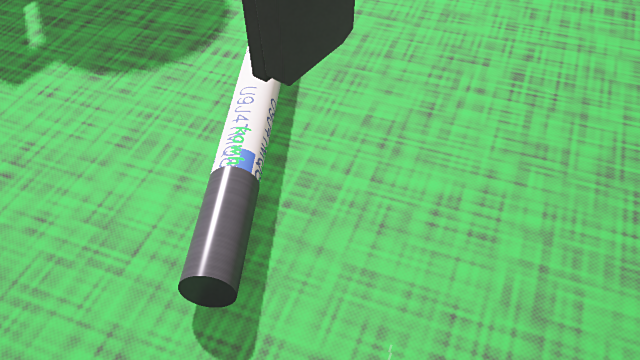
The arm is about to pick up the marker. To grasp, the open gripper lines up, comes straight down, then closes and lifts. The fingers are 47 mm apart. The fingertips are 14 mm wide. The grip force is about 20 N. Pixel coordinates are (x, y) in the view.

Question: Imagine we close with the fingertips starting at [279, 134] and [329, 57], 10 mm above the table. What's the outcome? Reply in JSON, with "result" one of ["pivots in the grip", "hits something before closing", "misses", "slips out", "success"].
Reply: {"result": "hits something before closing"}
